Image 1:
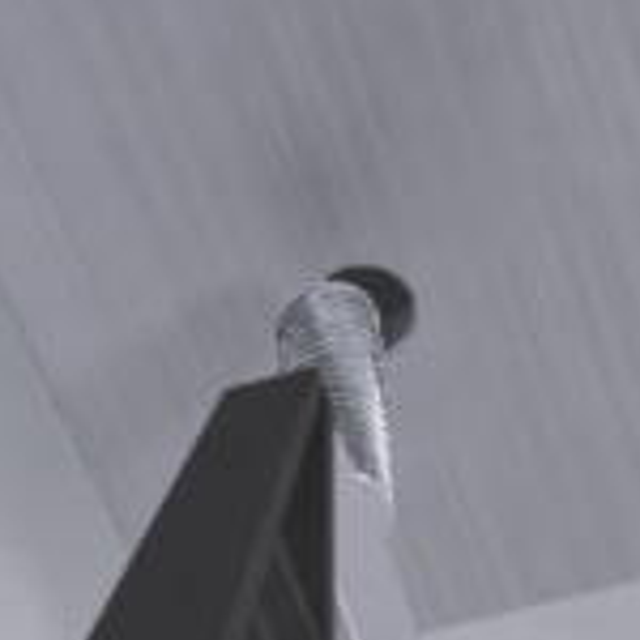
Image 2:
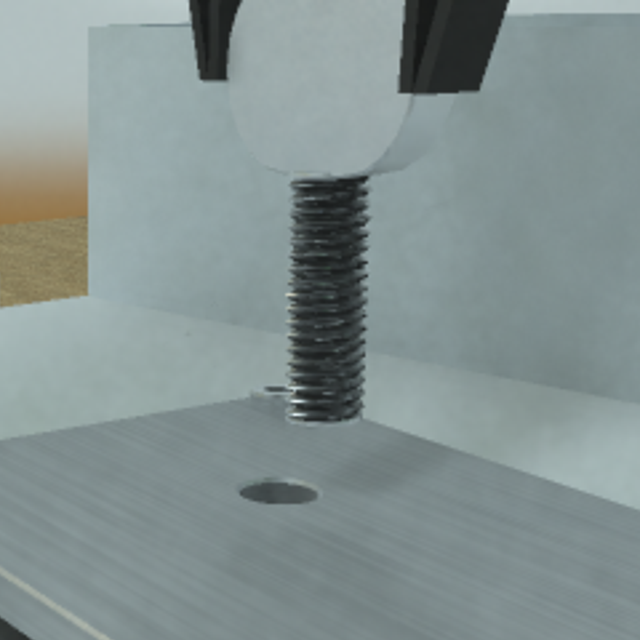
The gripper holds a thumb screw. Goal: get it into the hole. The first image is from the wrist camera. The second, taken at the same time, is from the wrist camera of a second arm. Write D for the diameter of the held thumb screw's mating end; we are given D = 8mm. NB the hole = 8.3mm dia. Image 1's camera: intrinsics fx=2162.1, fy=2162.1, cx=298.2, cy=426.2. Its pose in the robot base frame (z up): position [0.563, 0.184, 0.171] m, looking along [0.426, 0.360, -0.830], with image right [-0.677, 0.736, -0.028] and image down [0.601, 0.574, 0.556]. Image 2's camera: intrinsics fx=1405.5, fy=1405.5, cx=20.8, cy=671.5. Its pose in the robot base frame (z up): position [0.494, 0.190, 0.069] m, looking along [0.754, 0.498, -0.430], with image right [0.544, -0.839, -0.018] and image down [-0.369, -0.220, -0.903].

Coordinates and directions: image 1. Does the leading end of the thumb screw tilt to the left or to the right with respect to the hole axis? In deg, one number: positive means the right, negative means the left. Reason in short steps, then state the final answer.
Leading end at (328, 322)
30 mm back along its center line: (338, 575)
If it were straight, that would be at (320, 564)
The difference has a component of 18.4 px to the right
At about 15.58 px/mm, that's 18.4 / 15.58 = 1.2 mm
Its rear end leans asin(1.2 / 30) = 2° that way, so its leading end points to the left
=> -2

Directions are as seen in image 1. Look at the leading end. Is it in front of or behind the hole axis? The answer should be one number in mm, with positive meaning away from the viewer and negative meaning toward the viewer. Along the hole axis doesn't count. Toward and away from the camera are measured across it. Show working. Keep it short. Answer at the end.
Image 1: leading end at (328, 322), hole at (362, 313)
Image 2: leading end at (324, 419), hole at (279, 490)
Let g be the gap along the axis, d the offset away from image 1's camera, and s the offset to the right in image 1
s ≈ -2.7 mm
In image 1 it looks 0.7 mm out along the axis: 0.51 g + 0.86 d + 0.01 s = 0.7
In image 2 it looks 7.3 mm out along the axis: 0.95 g + 0.29 d - 0.11 s = 7.3
Solving: g = 8.7 mm, d = -4.3 mm
=> -4.3

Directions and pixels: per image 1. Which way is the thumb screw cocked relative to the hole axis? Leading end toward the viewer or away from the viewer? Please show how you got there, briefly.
Leading end at (328, 322)
30 mm back along its center line: (338, 575)
If it were straight, that would be at (320, 564)
The difference has a component of 10.6 px away from the viewer
At about 12.36 px/mm, that's 10.6 / 12.36 = 0.9 mm
Its rear end leans asin(0.9 / 30) = 2° that way, so its leading end points toward the viewer
=> Toward

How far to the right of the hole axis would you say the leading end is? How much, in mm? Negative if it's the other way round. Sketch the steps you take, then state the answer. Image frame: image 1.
Leading end at (328, 322), hole at (362, 313)
Gap along the axis ≈ 8.8 mm
Pushed straight in, it lands at (330, 265)
Its miss has a component of 33.4 px to the left
Scale that way ≈ 12.58 px/mm
Offset = 33.4 / 12.58 = 2.7 mm
=> -2.7
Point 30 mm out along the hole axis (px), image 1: (360, 538)
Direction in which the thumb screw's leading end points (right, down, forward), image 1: [-0.01, -0.58, 0.81]
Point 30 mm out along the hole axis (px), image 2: (298, 194)
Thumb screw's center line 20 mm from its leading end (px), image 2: (329, 212)
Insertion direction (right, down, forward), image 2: [0.02, 0.90, 0.43]
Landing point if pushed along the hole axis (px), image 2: (317, 501)
